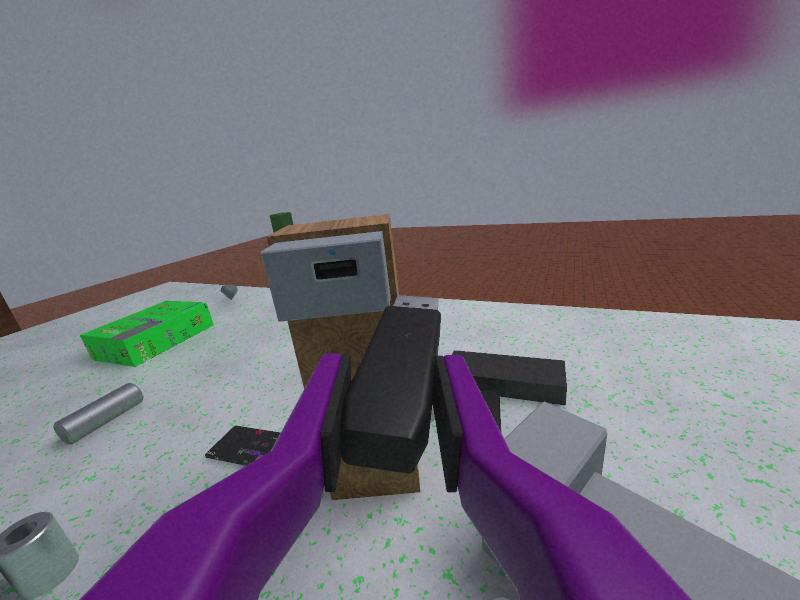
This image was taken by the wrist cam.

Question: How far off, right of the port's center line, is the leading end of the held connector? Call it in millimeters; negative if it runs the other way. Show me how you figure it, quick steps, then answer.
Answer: Tip at (417, 303), port at (335, 269)
Gap along the axis ≈ 5.7 mm
Pushed straight in, it lands at (416, 296)
Its miss has a component of 83.9 px right
Scale that way ≈ 3.34 px/mm
Offset = 83.9 / 3.34 = 25.1 mm
=> 25.1
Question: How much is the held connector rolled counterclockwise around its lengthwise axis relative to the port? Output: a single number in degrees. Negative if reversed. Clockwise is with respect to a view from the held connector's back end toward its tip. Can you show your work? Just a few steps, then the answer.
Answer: Across its tip, its midline runs from (397, 301) to (438, 305)
Matched to the port, that would run from (397, 304) to (438, 302)
So it's rolled about 7° clockwise
=> -7
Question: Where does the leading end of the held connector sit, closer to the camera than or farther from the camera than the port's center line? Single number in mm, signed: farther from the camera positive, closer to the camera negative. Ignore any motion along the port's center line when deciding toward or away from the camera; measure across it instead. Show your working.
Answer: Tip at (417, 303), port at (335, 269)
Gap along the axis ≈ 5.7 mm
Pushed straight in, it lands at (416, 296)
Its miss has a component of 13.7 px farther from the camera
Scale that way ≈ 3.16 px/mm
Offset = 13.7 / 3.16 = 4.3 mm
=> 4.3
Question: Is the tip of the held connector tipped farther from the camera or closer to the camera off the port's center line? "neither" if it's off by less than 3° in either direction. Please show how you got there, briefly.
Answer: Tip at (417, 303)
50 mm back along its center line: (382, 434)
If it were straight, that would be at (437, 421)
The difference has a component of 23.8 px farther from the camera
At about 5.17 px/mm, that's 23.8 / 5.17 = 4.6 mm
Its back end leans asin(4.6 / 50) = 5° that way, so its tip points closer to the camera
=> Closer
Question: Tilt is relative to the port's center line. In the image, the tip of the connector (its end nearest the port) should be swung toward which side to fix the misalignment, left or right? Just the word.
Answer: left
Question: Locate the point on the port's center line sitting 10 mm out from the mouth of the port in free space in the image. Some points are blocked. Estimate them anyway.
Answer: (329, 279)
